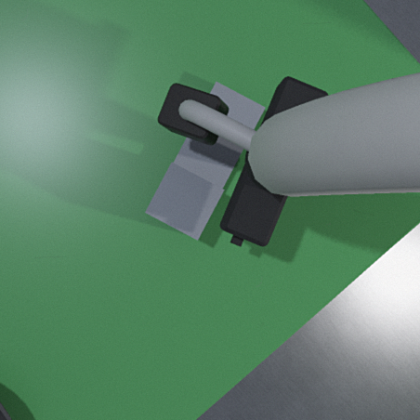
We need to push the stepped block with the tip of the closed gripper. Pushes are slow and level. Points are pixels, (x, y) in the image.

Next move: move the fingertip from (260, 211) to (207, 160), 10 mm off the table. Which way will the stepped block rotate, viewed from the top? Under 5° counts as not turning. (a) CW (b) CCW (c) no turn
b
